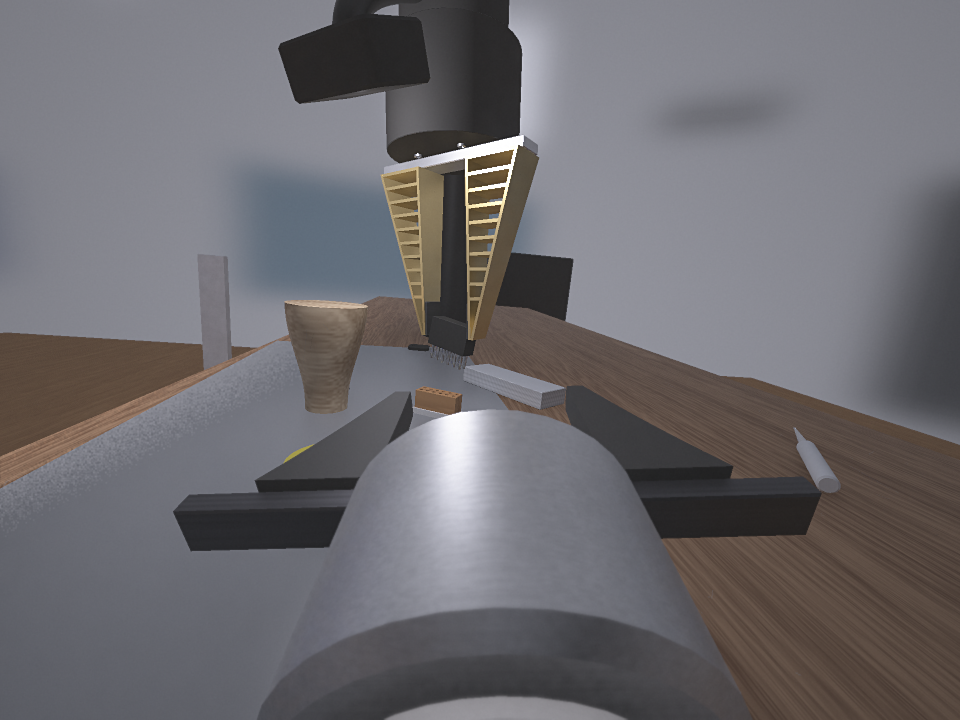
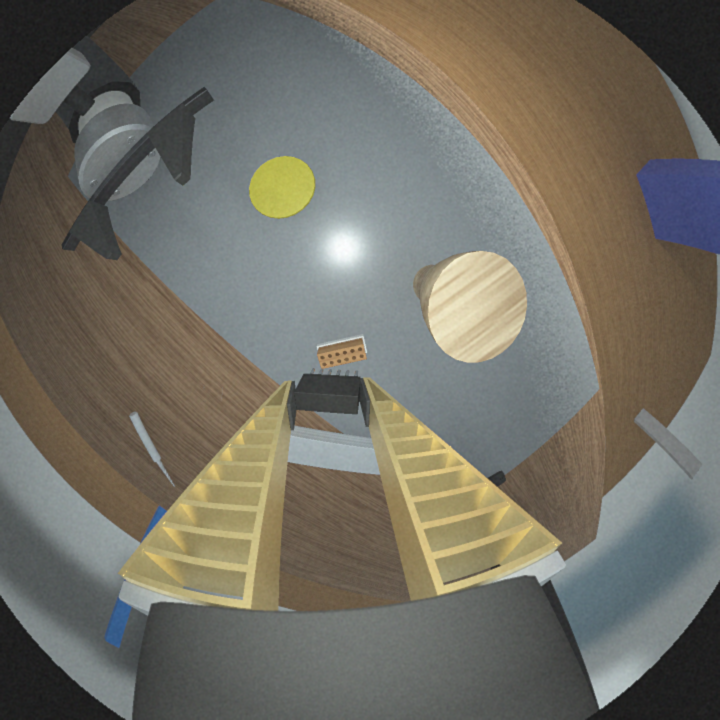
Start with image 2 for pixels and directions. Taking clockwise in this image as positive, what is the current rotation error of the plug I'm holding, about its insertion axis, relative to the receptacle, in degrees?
+13°
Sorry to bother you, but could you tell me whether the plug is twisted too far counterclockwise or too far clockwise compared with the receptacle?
Clockwise
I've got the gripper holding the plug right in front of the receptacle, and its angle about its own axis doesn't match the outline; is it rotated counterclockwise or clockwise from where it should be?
It's rotated 13° clockwise from where it should be.
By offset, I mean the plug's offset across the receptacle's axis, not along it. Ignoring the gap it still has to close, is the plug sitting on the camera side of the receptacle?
No
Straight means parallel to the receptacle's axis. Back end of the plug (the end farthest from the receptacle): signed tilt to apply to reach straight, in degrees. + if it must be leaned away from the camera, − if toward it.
-2°
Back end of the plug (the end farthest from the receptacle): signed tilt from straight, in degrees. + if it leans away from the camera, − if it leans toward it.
2°
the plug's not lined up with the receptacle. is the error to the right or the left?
to the left
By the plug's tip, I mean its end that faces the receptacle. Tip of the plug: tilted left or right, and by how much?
Right by 7°
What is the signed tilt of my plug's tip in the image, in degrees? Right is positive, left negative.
7°
